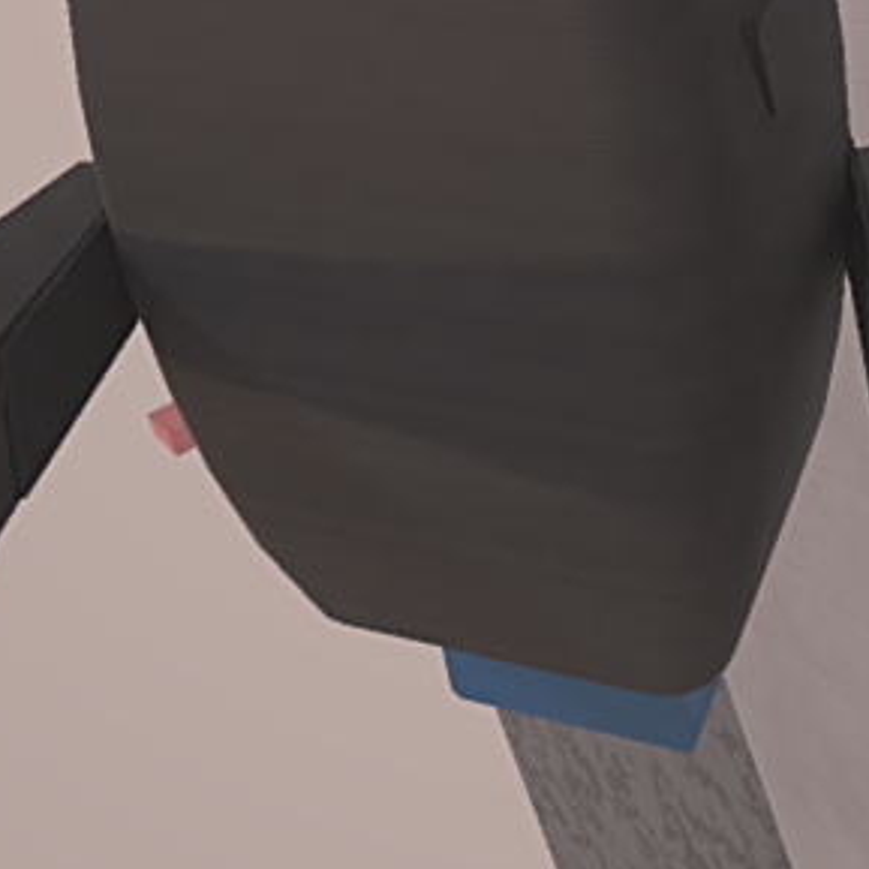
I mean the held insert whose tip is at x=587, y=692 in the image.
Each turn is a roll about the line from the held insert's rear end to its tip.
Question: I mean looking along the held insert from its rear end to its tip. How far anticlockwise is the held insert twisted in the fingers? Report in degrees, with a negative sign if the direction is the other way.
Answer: -18.8
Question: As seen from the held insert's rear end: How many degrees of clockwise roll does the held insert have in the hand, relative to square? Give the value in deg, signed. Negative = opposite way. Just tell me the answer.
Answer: +18.8
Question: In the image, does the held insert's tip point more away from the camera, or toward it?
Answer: away
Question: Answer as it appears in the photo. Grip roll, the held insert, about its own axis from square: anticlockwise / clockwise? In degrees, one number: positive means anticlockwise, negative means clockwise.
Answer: -18.8
